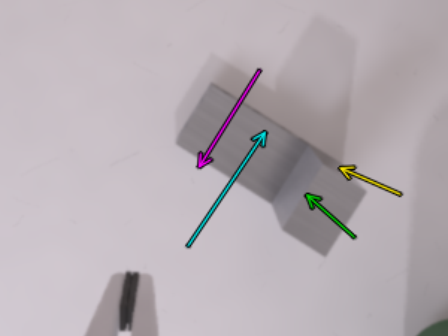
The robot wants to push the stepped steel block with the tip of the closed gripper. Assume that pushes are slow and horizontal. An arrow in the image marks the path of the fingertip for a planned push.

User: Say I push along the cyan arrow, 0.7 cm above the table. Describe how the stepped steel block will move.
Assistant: It slides, and turns clockwise by about 45° (seen from above).
